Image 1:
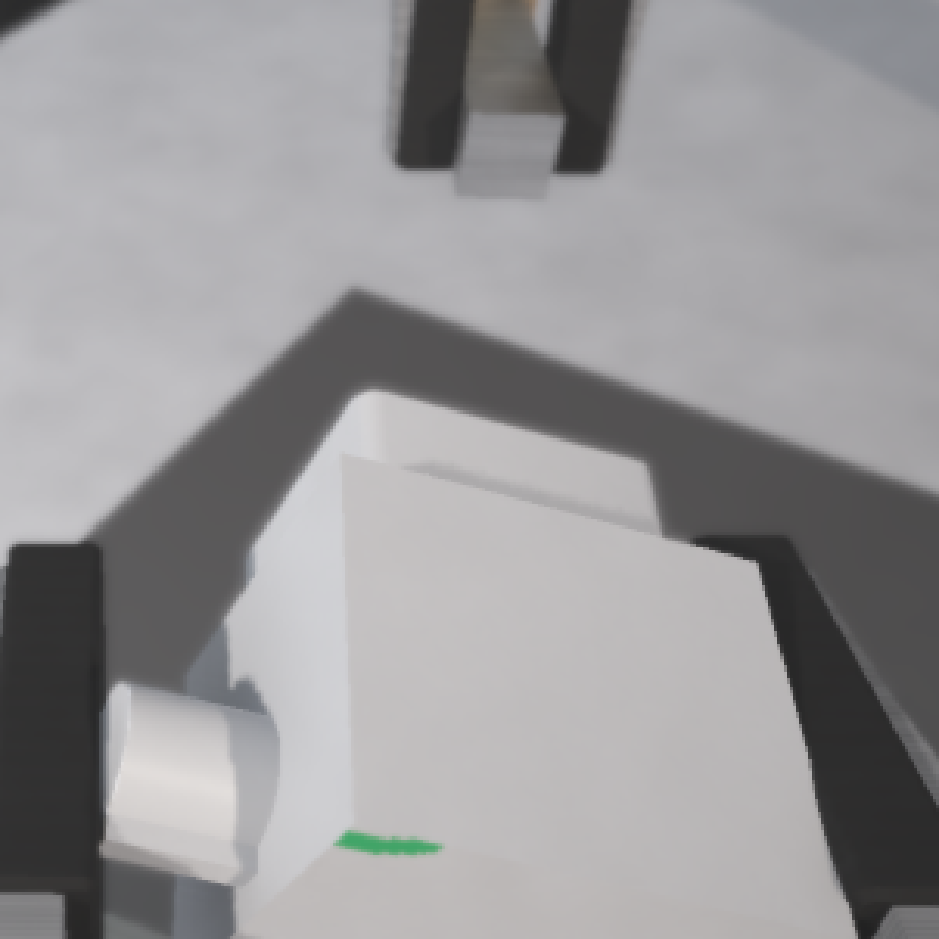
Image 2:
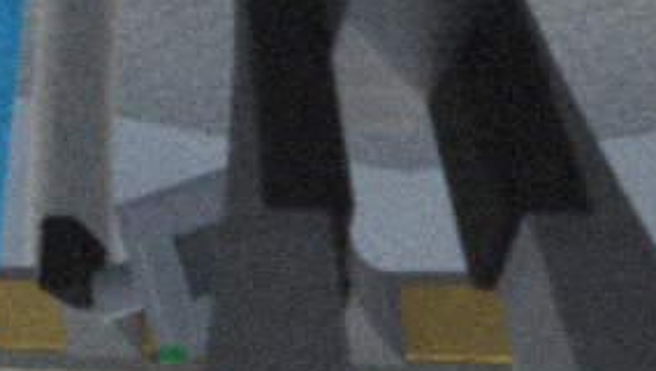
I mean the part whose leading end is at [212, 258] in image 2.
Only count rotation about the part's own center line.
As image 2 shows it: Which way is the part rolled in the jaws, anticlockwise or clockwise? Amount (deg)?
anticlockwise, 18°
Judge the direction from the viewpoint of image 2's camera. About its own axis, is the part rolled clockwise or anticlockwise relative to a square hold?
anticlockwise
